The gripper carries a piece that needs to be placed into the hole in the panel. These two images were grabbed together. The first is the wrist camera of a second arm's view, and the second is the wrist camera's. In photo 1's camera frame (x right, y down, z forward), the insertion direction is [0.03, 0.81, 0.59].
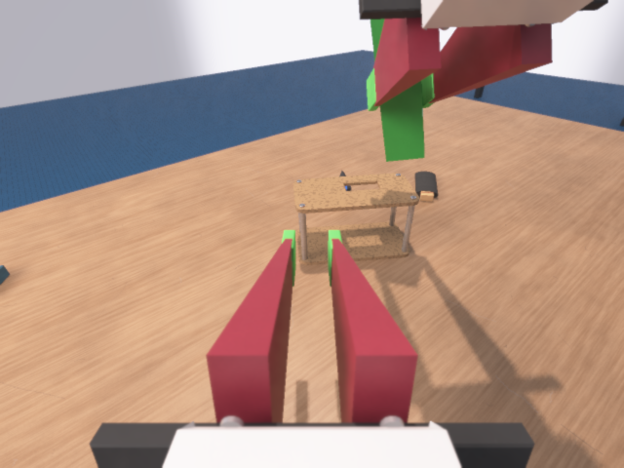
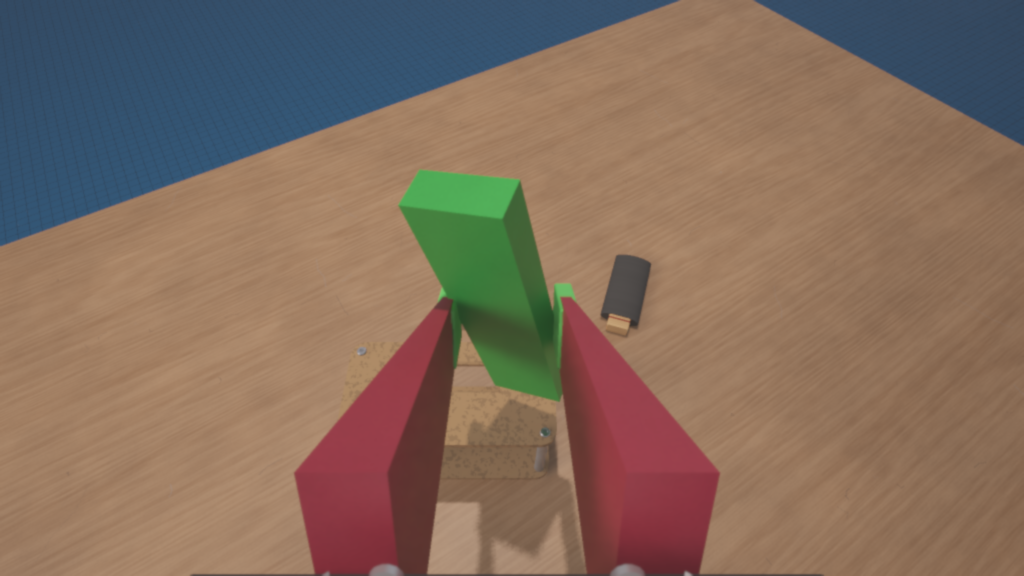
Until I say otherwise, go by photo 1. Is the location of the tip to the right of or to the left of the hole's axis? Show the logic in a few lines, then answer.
Tip at (405, 156), hole at (362, 185)
Gap along the axis ≈ 31.5 mm
Pushed straight in, it lands at (400, 192)
Its miss has a component of 38.4 px to the right
Scale that way ≈ 1.21 px/mm
Offset = 38.4 / 1.21 = 31.7 mm
So: Right
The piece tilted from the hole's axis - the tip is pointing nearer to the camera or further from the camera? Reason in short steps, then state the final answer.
If it were straight, the piece would be seen about 67° from end-on
It's seen about 64° from end-on
Its tail end leans 67 - 64 = 3° nearer to the camera, so its tip points further from the camera
So: Further
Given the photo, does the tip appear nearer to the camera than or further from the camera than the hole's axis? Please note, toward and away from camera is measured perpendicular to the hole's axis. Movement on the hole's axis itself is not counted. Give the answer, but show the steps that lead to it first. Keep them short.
Photo 1: tip at (405, 156), hole at (362, 185)
Photo 2: tip at (531, 379), hole at (469, 376)
Let g be the gap along the axis, d the offset away from photo 1's camera, and s the offset to the right in photo 1
s ≈ 31.7 mm
In photo 1 it looks 23.6 mm out along the axis: 0.89 g + 0.46 d - 0.03 s = 23.6
In photo 2 it looks -5.0 mm out along the axis: 0.43 g + 0.8 d - 0.41 s = -5.0
Solving: g = 31.0 mm, d = -6.7 mm
So: Nearer
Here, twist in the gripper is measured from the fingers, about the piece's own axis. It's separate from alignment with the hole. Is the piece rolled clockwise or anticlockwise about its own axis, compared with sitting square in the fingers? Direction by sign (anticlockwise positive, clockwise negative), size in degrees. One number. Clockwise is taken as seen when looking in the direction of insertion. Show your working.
Across its tip, its midline runs from (386, 158) to (424, 154)
Square in the fingers, that would run from (387, 160) to (423, 151)
So it's rolled about 20° clockwise
So: -20
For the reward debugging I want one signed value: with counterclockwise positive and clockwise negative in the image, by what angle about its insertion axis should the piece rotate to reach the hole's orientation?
20°
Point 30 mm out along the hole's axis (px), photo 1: (364, 152)
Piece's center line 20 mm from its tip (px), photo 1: (403, 131)
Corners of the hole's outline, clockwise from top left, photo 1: (343, 182), (377, 180), (381, 188), (346, 190)
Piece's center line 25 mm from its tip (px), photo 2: (520, 351)
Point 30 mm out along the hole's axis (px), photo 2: (464, 346)
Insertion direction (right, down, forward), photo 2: [0.00, 0.57, 0.82]
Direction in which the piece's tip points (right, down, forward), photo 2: [0.20, 0.56, 0.80]
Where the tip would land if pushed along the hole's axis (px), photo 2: (528, 409)
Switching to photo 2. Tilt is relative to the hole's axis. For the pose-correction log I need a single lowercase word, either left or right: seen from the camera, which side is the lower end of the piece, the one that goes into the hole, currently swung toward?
right
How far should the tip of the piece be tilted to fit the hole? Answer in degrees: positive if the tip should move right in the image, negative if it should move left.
-12°
